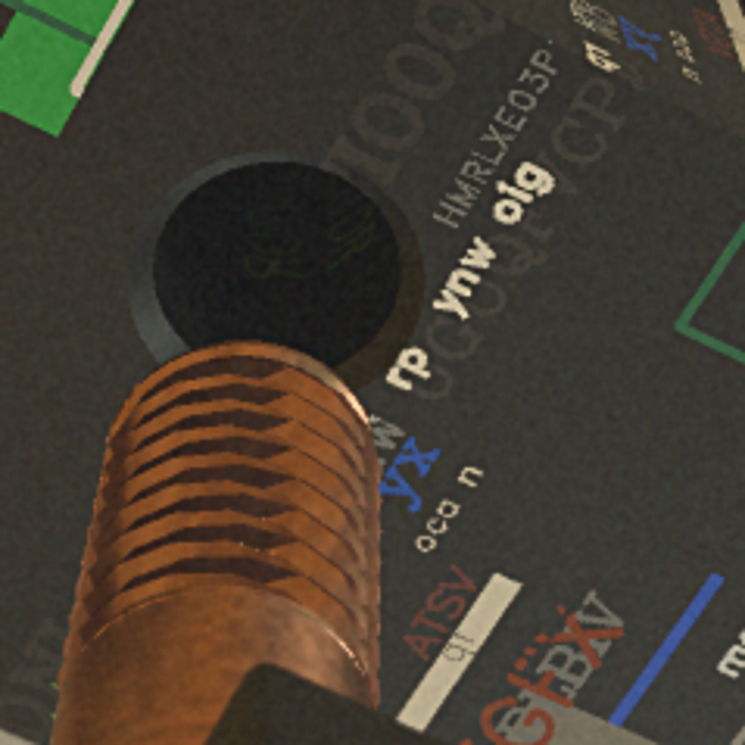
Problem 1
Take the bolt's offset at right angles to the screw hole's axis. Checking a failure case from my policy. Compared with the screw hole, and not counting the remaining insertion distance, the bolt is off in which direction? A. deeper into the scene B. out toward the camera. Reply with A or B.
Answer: B

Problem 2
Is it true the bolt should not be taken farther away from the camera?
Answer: No

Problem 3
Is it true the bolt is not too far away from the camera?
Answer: Yes

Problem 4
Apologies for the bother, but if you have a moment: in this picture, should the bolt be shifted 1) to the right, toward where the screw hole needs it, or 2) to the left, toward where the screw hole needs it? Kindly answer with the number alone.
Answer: 1

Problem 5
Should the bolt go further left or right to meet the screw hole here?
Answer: right

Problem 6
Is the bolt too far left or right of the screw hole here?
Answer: left
